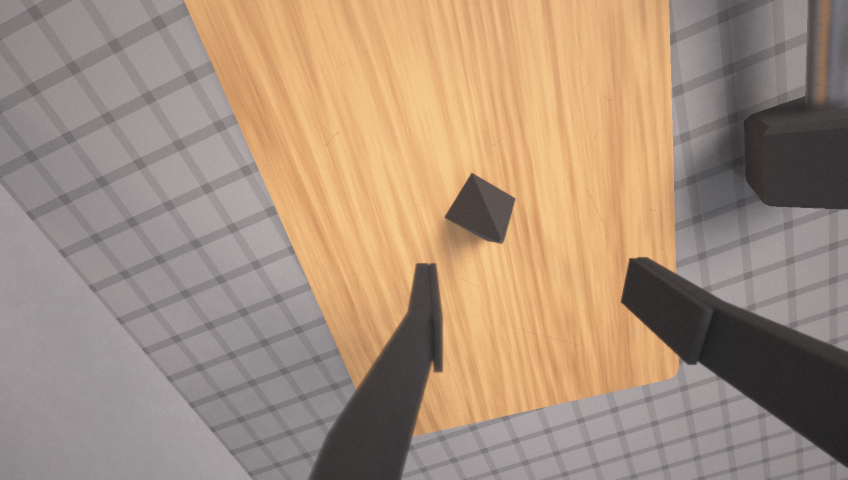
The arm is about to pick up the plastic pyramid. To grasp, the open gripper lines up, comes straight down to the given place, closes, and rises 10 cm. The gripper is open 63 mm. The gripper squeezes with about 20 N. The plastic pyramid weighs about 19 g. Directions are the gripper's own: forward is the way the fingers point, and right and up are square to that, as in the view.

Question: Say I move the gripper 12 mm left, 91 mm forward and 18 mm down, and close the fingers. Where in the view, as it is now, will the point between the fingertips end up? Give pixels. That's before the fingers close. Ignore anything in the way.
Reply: [460, 241]

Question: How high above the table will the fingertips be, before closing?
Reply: 11 mm

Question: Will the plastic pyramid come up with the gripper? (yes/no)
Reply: no

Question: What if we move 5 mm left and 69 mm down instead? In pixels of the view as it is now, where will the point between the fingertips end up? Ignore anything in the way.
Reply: [502, 436]

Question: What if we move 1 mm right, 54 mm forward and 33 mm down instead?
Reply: [494, 291]
